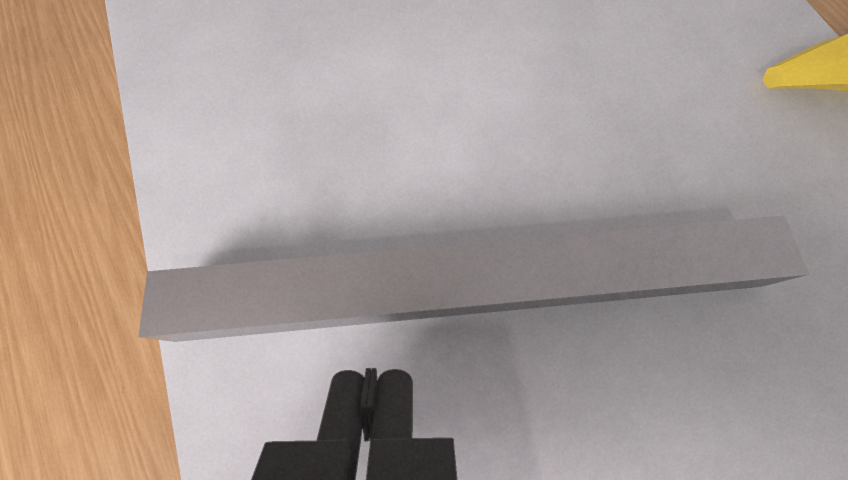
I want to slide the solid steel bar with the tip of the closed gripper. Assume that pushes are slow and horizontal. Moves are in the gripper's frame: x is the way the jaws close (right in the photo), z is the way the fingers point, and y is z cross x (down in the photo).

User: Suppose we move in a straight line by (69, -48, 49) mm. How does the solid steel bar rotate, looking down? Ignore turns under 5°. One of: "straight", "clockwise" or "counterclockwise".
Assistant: straight

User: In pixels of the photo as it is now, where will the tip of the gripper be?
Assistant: (551, 196)

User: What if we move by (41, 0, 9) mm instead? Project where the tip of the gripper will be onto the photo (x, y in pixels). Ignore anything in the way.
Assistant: (489, 362)
